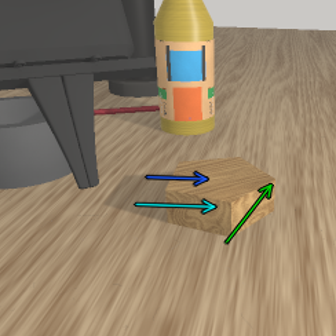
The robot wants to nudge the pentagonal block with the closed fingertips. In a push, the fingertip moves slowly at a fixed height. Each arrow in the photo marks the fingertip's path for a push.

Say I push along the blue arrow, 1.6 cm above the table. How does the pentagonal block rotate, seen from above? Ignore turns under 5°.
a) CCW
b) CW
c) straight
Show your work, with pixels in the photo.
The push goes from [147, 177] to [206, 179].
In the photo, it goes mostly right.
The center of mass is at [218, 192].
The push's line passes above the center of mass.
Pushing right, above the center of mass, turns it clockwise.
Answer: b
